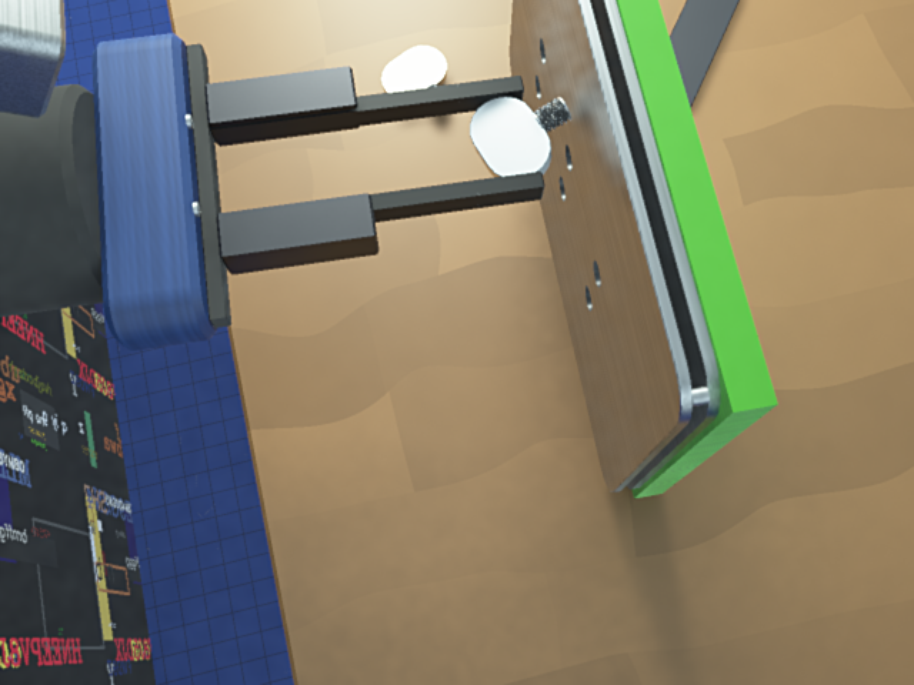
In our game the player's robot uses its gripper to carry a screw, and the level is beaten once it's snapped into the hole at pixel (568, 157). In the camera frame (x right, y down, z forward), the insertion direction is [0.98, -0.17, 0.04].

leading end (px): (565, 108)
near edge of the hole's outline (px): (571, 157)
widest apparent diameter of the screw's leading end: 27 px
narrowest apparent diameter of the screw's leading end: 6 px
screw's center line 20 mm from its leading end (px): (517, 137)
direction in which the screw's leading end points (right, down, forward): [0.86, -0.51, -0.02]
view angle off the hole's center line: 79°
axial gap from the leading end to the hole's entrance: 2.4 mm
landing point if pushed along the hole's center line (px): (571, 107)
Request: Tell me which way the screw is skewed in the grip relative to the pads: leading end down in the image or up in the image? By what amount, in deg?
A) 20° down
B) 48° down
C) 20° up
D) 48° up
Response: C
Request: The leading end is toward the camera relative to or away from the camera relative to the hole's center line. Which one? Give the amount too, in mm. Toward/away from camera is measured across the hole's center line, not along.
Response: Can't tell exactly from this view: somewhere between 26.0 mm toward and 14.0 mm toward. I'd look again from closer, or from another side.
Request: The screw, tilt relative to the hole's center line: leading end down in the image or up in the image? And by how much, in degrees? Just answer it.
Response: up, 21°
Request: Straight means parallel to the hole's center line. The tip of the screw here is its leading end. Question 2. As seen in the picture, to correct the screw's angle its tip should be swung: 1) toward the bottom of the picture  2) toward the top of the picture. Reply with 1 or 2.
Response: 1
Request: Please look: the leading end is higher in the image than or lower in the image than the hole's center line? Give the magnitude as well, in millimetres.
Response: higher, 18.0 mm
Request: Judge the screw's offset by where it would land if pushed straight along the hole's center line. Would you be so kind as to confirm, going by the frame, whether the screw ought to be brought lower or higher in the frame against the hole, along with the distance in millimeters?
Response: Lower, 18.0 mm
